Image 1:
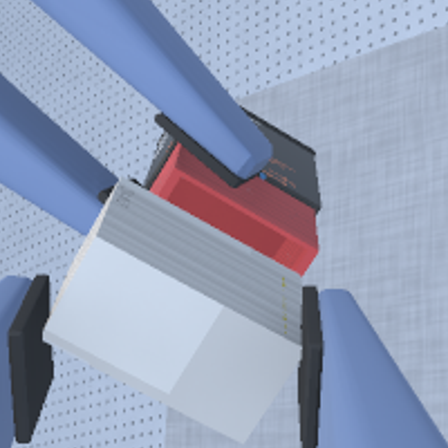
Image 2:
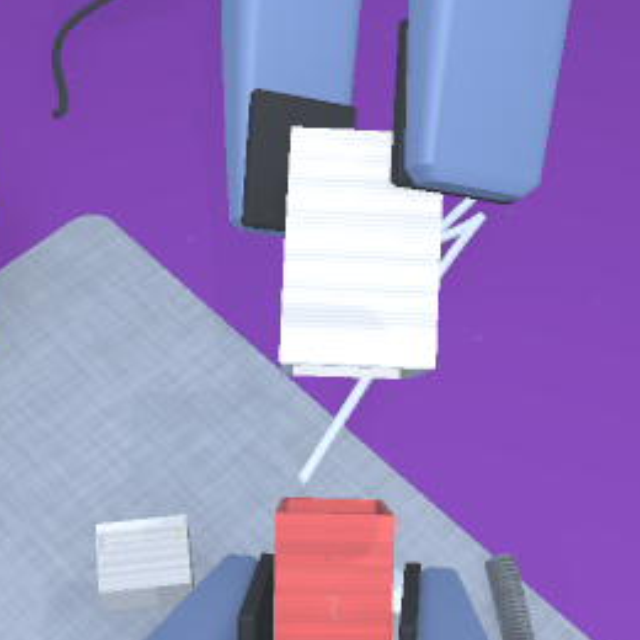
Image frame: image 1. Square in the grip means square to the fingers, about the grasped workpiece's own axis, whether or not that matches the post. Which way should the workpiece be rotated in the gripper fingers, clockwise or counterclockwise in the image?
Counterclockwise

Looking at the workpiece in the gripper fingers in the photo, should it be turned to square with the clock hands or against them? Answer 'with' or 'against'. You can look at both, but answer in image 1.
against

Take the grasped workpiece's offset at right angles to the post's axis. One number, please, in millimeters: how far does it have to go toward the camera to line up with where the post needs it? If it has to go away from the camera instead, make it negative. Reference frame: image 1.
-1 mm

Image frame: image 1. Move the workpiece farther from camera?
Yes

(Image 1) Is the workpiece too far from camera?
No

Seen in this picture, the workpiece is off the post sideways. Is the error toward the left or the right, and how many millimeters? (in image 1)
Toward the left, 6 mm

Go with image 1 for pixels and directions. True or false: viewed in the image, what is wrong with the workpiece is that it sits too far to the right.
False

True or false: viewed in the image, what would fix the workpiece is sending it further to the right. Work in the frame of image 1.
True
